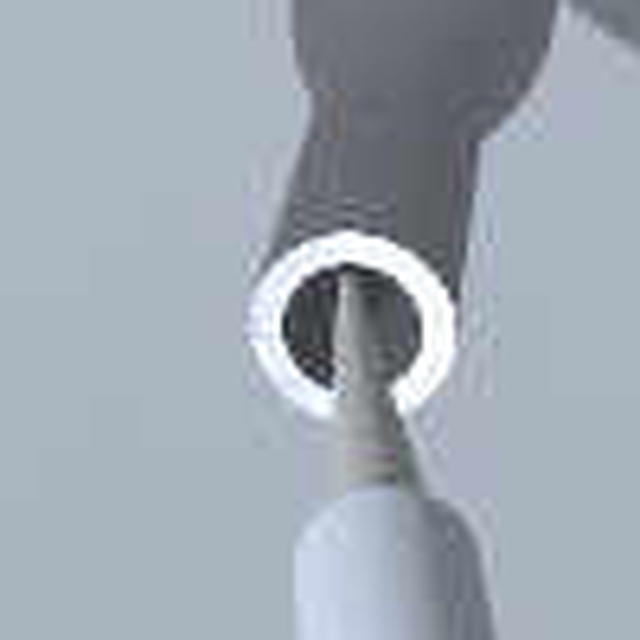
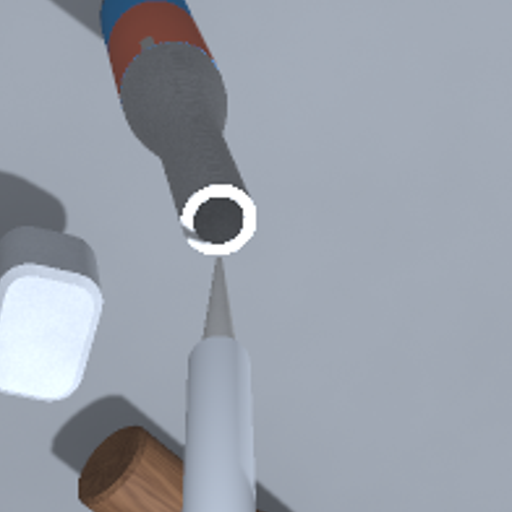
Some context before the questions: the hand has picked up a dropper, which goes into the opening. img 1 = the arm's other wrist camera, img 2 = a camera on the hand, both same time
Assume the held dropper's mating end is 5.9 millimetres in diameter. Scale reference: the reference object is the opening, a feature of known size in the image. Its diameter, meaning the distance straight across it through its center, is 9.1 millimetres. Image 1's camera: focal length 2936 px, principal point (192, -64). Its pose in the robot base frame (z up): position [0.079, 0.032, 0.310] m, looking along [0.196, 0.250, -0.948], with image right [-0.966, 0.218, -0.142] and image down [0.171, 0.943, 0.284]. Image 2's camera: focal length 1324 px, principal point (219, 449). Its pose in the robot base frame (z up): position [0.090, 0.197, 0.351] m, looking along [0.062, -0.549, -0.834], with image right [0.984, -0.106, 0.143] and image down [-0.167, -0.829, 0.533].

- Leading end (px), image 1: (348, 283)
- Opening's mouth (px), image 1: (352, 329)
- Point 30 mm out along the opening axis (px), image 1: (302, 557)
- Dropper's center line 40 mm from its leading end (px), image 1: (390, 600)
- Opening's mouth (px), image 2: (218, 220)
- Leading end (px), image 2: (219, 260)
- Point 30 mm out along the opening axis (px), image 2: (246, 295)
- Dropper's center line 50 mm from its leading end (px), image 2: (219, 408)
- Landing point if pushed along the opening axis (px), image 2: (215, 248)
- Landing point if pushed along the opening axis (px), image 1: (355, 252)
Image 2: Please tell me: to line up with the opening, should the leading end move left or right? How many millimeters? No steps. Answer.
Right, 2.3 mm
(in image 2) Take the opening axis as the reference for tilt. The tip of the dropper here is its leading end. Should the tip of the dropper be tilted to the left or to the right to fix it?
The tip should be tilted to the left.
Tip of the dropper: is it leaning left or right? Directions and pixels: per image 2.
Right.
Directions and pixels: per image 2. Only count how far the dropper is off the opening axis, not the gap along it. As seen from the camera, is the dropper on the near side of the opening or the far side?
far
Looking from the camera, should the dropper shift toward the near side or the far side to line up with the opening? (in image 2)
Near side
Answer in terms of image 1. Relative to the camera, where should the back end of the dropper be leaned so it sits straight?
Away from the camera
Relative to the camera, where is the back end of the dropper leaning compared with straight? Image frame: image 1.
Toward the camera
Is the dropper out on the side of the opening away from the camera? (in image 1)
No
